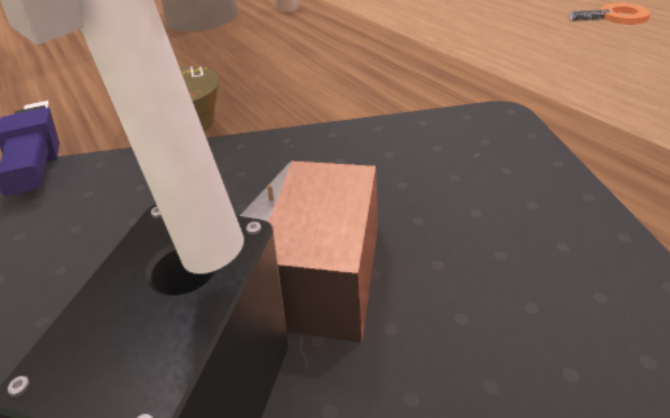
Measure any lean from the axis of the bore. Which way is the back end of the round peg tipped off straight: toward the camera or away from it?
The back end is tipped away from the camera.
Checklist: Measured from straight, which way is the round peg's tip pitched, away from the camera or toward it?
The tip is pitched 5° toward the camera.
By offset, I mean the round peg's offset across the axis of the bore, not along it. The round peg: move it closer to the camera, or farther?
Farther
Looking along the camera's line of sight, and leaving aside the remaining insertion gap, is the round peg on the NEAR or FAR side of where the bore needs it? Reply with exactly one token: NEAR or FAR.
NEAR
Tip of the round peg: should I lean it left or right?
Left.
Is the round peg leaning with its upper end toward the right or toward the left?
Its upper end is leaning toward the left.
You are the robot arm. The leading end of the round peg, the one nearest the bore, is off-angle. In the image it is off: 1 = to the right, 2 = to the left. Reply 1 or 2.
1
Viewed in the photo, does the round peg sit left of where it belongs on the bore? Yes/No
No
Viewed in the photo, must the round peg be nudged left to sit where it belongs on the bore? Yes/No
Yes
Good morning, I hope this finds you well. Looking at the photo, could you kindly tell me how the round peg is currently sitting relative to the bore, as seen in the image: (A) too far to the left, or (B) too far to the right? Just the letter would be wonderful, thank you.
B
